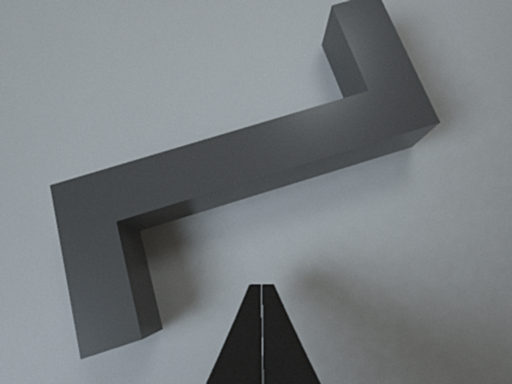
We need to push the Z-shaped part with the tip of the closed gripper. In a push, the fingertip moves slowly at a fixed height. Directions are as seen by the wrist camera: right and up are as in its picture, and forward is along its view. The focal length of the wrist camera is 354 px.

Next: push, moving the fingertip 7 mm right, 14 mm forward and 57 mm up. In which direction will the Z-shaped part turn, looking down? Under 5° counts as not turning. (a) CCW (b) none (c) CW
a

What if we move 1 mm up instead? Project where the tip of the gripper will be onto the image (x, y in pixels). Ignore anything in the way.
(261, 290)

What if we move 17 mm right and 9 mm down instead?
(317, 324)

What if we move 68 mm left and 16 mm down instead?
(31, 351)
